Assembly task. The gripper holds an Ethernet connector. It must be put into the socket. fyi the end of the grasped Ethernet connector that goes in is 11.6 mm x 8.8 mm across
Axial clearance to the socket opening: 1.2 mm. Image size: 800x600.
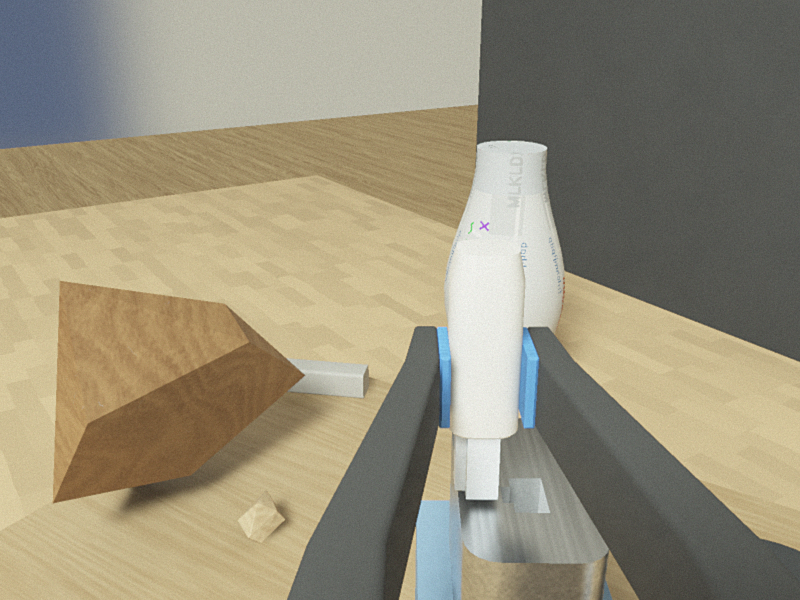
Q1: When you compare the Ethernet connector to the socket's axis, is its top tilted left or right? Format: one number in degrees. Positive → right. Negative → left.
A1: -1
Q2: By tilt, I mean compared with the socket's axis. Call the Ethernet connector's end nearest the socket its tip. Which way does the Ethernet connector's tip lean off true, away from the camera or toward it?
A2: Toward
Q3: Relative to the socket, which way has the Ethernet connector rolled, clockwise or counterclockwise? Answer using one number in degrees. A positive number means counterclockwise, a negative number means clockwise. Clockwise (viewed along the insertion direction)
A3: 0
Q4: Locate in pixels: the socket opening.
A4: (528, 495)
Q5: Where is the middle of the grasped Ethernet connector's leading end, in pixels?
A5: (479, 484)
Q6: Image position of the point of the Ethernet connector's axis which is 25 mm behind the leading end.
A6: (483, 380)
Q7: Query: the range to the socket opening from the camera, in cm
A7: 17.5 cm
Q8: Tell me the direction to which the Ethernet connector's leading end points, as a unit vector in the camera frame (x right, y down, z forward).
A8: [0.00, 0.94, 0.33]
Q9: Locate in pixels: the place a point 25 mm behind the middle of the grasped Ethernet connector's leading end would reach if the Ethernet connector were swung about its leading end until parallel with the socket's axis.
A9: (484, 382)
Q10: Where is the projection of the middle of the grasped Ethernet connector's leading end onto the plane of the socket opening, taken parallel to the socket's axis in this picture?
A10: (479, 489)
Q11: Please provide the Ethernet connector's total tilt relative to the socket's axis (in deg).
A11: 2
